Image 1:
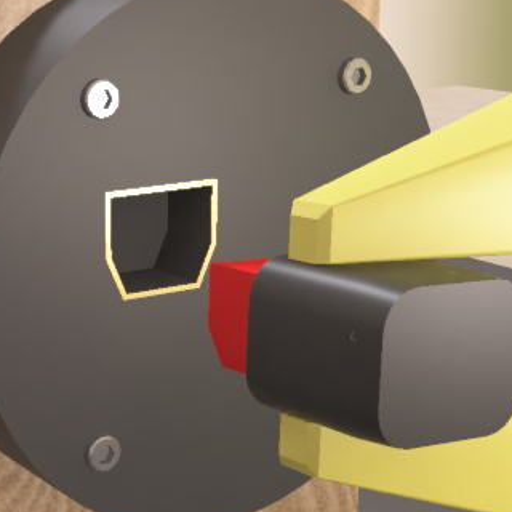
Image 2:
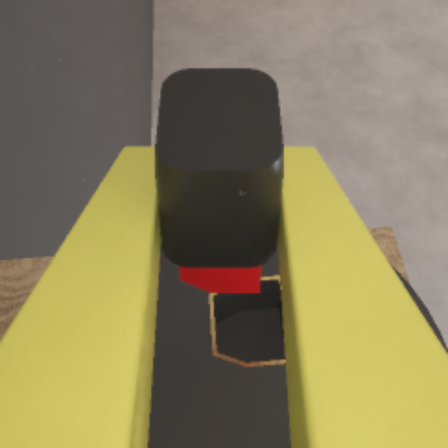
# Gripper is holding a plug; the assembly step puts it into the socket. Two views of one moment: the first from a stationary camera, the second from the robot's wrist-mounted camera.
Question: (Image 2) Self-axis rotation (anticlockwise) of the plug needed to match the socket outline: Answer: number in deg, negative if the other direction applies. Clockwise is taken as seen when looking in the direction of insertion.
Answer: 4
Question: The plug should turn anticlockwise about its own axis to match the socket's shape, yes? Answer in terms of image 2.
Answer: Yes
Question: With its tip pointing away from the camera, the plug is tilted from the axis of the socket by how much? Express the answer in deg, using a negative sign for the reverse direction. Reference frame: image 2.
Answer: 0
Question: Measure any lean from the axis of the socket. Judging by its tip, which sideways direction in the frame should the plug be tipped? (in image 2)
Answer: Right
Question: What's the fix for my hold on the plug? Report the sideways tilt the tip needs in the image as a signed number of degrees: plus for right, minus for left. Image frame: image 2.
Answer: 3°
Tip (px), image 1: (259, 310)
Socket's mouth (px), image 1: (162, 240)
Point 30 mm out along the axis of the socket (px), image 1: (300, 285)
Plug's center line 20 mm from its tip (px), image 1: (368, 340)
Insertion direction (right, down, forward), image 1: [-0.48, -0.23, 0.85]
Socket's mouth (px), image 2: (249, 320)
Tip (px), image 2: (219, 251)
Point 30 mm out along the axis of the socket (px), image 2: (245, 226)
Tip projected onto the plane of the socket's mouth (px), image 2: (225, 319)
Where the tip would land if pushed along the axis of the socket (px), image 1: (158, 274)
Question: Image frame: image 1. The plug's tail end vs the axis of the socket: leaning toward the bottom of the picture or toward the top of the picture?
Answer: Up
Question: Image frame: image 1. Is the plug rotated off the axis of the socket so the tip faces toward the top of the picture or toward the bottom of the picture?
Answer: Down
